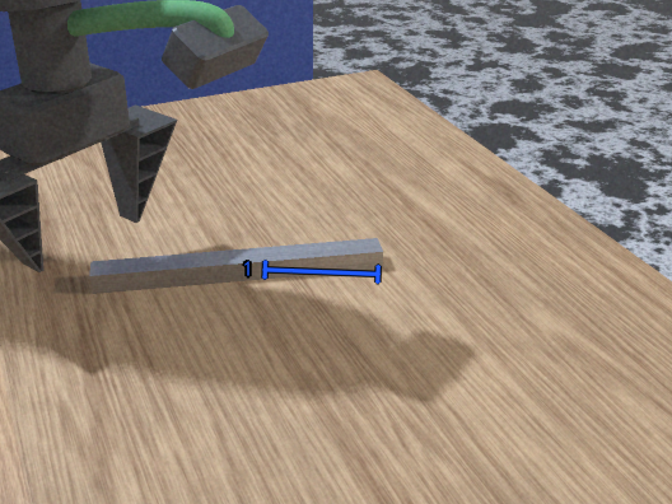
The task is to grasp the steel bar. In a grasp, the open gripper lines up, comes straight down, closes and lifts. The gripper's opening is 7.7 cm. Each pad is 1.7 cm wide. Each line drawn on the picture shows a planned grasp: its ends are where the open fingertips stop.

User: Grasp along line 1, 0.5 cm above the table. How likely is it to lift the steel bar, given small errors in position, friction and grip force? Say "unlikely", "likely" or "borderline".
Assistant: unlikely
